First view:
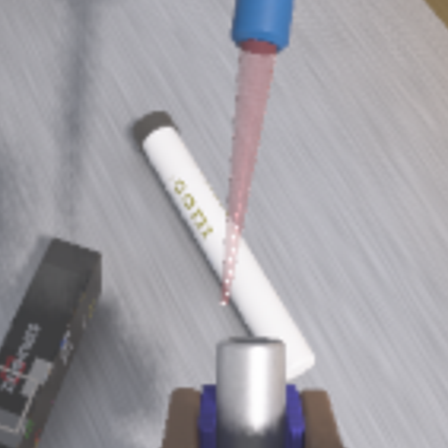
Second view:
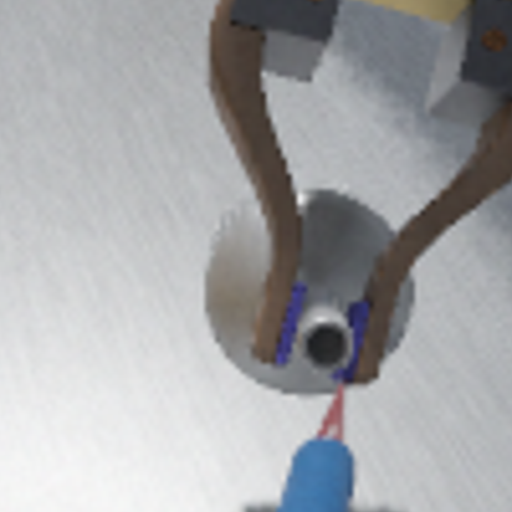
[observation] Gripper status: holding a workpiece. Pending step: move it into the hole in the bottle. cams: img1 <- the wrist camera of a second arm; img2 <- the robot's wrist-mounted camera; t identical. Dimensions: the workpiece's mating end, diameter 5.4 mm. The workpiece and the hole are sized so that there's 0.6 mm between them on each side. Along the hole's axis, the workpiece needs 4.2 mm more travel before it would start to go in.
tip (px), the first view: (223, 305)
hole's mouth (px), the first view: (251, 340)
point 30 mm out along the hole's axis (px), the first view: (253, 111)
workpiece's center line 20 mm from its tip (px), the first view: (242, 162)
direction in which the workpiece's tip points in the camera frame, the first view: [-0.13, 0.99, 0.04]
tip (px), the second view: (341, 387)
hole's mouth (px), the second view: (326, 346)
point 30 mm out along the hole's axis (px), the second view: (339, 389)
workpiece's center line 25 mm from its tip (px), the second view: (330, 436)
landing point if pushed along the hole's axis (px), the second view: (339, 381)
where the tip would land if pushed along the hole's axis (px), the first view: (223, 335)
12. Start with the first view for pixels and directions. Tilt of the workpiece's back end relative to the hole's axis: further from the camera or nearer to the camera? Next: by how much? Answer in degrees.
4° further
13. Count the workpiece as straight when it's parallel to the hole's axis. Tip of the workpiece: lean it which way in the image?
Right
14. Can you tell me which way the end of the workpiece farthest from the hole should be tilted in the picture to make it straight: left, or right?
Left
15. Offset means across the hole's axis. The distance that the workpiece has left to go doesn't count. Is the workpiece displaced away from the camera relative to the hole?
Yes
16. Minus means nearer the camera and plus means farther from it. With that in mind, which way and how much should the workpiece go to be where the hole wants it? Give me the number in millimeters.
-5 mm
